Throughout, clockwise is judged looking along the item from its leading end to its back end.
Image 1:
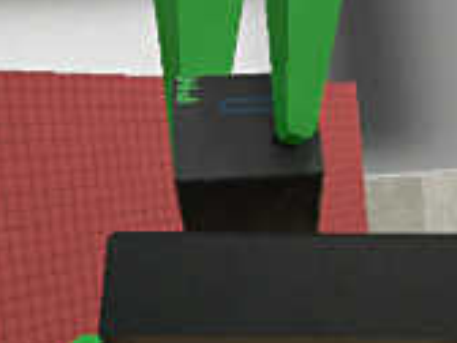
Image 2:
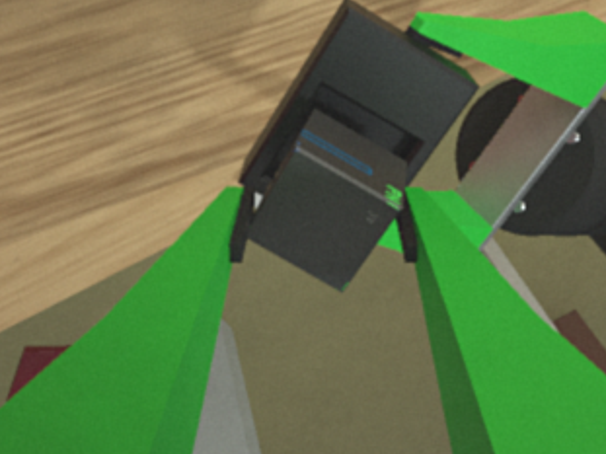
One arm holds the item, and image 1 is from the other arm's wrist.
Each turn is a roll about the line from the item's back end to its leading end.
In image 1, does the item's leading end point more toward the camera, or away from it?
Toward

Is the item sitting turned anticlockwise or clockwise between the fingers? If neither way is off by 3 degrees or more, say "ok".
Anticlockwise
